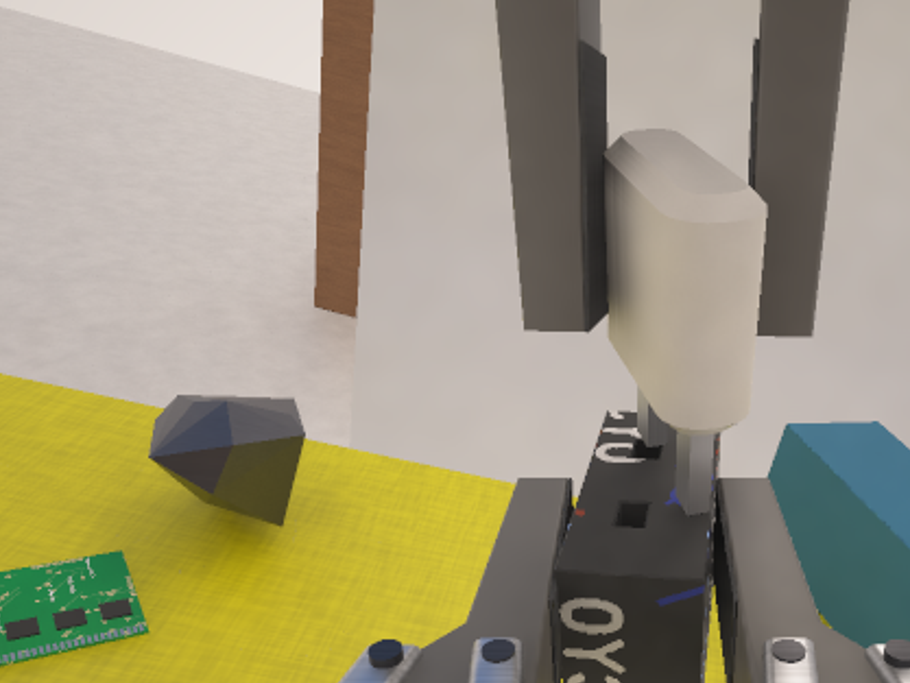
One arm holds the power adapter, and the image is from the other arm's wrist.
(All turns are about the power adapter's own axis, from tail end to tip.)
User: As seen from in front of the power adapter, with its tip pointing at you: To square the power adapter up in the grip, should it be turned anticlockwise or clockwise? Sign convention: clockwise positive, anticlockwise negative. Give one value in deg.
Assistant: -24
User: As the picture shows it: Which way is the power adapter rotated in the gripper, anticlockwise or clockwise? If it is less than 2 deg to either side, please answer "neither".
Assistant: Anticlockwise
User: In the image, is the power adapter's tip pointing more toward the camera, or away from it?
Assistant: Away
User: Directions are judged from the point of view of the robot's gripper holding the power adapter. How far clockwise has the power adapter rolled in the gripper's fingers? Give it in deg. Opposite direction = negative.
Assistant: -24
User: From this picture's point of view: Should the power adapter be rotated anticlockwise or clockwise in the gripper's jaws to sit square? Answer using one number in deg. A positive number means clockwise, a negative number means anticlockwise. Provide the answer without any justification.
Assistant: 24
